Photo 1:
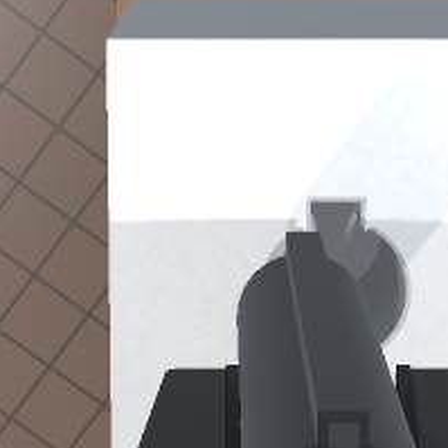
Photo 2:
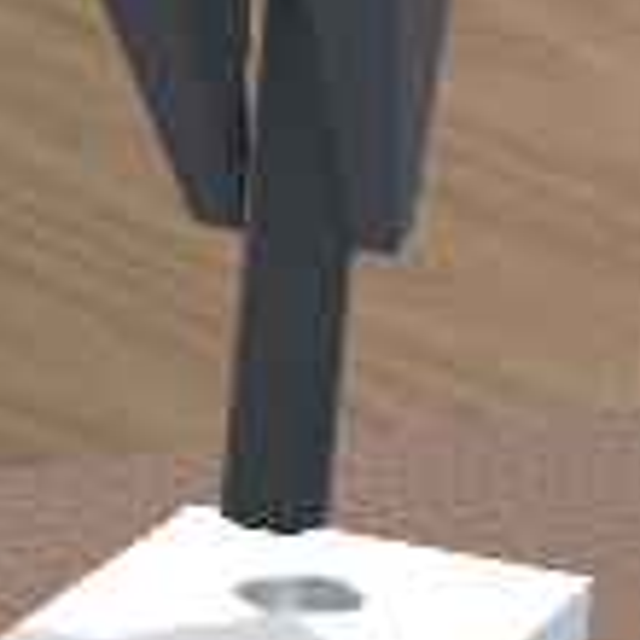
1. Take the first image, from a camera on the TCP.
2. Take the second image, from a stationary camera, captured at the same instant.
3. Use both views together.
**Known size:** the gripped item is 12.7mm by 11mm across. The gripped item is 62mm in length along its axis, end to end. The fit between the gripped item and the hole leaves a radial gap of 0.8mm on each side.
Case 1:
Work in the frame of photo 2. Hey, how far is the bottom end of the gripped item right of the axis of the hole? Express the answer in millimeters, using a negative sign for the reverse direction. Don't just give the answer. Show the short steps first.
Tip at (273, 520), hole at (300, 593)
Gap along the axis ≈ 7.1 mm
Pushed straight in, it lands at (267, 589)
Its miss has a component of 32.8 px left
Scale that way ≈ 10.16 px/mm
Offset = 32.8 / 10.16 = 3.2 mm
So: -3.2

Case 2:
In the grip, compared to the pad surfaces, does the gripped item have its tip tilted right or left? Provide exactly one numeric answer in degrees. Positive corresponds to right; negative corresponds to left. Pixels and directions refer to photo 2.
0

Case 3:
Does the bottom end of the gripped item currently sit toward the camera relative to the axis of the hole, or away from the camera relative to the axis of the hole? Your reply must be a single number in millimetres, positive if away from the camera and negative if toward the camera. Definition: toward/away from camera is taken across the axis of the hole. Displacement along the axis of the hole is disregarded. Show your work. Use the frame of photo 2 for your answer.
Photo 2: tip at (273, 520), hole at (300, 593)
Photo 1: tip at (301, 315), hole at (335, 292)
Let g be the gap along the axis, d the offset away from photo 2's camera, and s the offset to the right in photo 2
s ≈ -3.2 mm
In photo 2 it looks 7.0 mm out along the axis: 0.95 g + 0.3 d = 7.0
In photo 1 it looks 1.2 mm out along the axis: 0.21 g - 0.98 d - 0.06 s = 1.2
Solving: g = 7.2 mm, d = 0.5 mm
So: 0.5

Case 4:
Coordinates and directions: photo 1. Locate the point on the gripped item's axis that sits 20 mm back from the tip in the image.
(311, 369)

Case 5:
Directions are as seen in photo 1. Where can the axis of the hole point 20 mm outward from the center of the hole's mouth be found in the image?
(348, 343)

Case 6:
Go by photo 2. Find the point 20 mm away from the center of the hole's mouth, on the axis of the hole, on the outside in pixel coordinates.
(317, 398)

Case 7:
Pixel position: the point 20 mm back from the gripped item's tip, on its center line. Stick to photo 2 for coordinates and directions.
(291, 323)

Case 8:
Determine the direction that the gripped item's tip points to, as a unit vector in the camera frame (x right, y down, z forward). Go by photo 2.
[-0.09, 0.97, 0.21]

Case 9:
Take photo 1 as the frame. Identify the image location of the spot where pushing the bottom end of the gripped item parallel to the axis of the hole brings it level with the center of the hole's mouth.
(298, 298)
